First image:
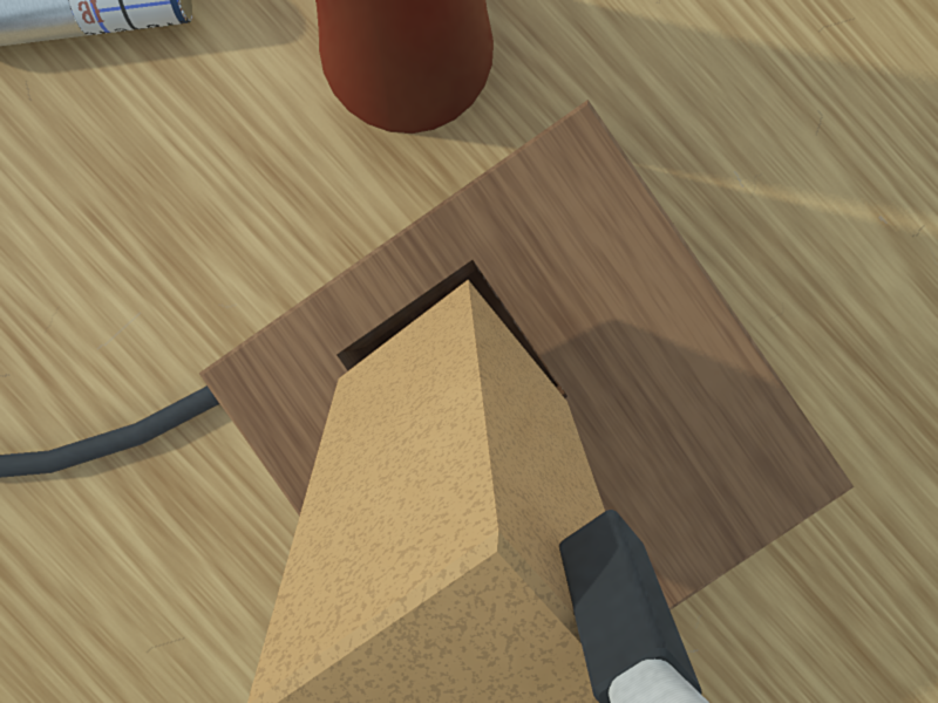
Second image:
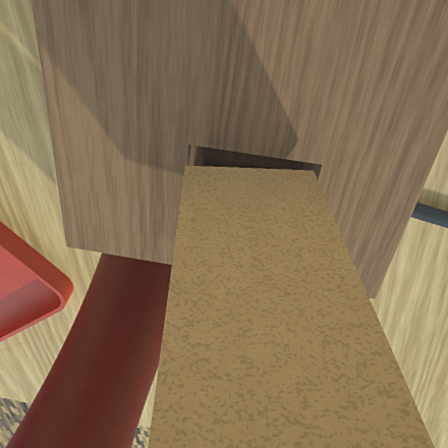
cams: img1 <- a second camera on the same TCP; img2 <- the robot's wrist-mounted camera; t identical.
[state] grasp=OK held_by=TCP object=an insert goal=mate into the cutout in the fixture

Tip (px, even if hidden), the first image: (454, 388)
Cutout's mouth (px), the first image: (451, 375)
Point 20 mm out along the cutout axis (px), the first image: (446, 382)
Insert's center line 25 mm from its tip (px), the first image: (456, 439)
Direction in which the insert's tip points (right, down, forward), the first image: [-0.04, -0.34, 0.94]
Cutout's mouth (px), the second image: (246, 204)
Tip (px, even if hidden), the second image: (244, 223)
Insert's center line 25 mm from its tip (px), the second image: (249, 269)
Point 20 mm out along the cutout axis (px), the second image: (239, 251)
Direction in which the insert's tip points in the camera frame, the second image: [0.03, -0.42, 0.91]
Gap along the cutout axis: 10.6 mm
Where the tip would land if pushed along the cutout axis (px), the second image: (248, 199)
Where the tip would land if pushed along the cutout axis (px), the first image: (456, 384)

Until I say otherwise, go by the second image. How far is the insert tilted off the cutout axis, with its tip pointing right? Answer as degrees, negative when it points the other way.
-7

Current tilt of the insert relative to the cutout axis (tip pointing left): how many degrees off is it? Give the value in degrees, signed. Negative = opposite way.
7

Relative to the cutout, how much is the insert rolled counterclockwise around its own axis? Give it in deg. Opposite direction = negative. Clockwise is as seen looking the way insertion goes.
3

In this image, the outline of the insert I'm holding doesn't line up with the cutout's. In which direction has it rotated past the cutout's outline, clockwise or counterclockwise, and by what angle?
Counterclockwise, 3°.

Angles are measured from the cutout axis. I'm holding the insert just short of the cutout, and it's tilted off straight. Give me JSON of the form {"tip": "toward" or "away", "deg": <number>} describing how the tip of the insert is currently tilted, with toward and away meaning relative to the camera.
{"tip": "away", "deg": 17}

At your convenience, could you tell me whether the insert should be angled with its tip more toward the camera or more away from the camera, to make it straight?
Toward

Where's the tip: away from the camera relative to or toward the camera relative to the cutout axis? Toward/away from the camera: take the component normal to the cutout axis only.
Toward

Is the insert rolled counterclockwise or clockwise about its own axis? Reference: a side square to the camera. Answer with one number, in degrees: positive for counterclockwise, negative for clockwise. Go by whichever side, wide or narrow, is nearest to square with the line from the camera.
-9
